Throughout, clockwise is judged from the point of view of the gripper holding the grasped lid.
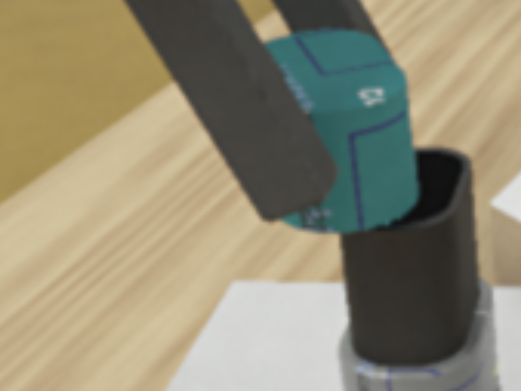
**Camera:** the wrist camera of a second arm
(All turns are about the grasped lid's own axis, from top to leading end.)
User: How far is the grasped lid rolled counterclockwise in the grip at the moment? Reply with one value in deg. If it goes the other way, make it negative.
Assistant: 27.7

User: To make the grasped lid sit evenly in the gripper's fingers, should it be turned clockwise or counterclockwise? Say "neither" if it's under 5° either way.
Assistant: clockwise
